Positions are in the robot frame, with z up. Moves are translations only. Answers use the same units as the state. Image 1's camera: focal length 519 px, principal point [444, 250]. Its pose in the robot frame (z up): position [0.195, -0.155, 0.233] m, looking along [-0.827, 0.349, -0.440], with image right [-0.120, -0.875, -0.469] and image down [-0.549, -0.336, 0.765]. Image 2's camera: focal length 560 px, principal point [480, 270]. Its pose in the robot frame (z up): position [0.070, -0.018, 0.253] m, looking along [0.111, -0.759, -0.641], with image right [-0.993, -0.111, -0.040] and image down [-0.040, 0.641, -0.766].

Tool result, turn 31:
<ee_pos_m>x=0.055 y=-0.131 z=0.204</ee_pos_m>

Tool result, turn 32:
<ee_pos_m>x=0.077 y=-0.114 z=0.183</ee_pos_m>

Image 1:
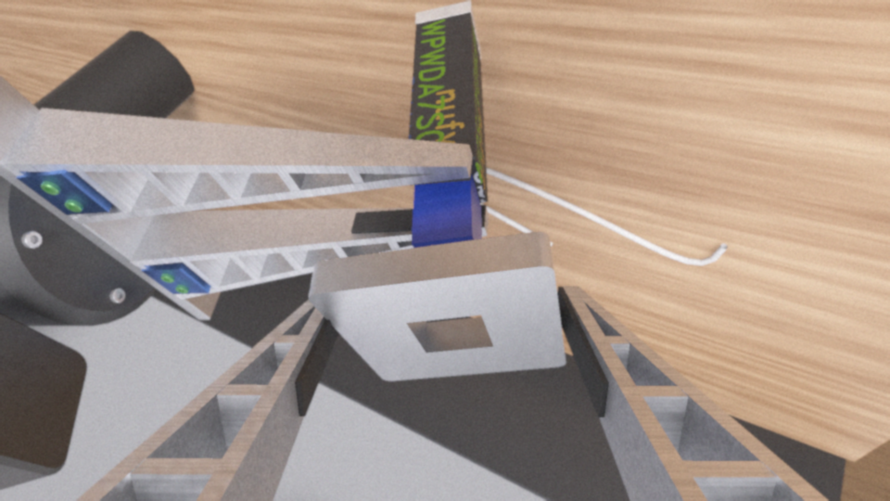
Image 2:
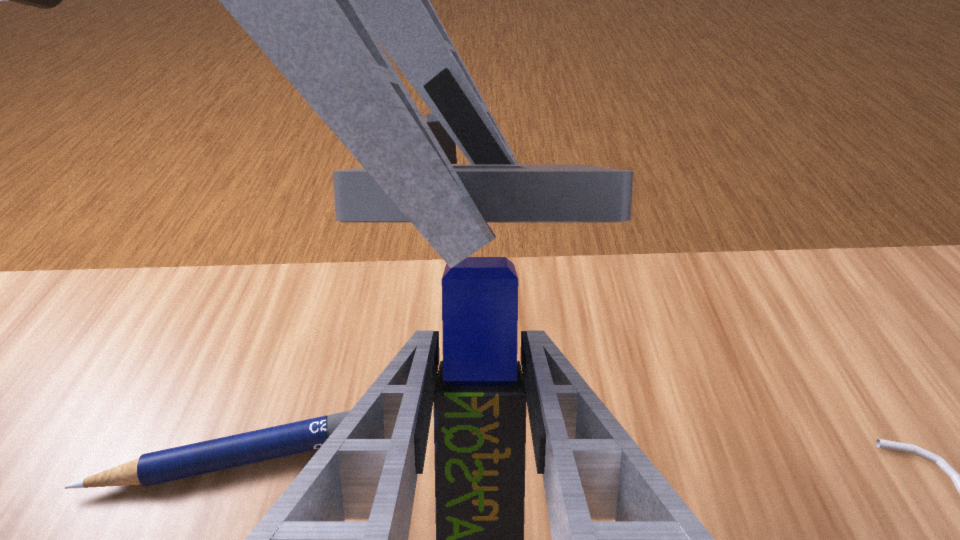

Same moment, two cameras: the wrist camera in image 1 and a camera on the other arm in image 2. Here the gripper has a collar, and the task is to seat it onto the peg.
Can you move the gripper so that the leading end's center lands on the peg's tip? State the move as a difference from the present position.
x=0.000 y=0.006 z=-0.010

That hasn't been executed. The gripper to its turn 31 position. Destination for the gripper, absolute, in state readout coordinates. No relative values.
x=0.055 y=-0.131 z=0.204
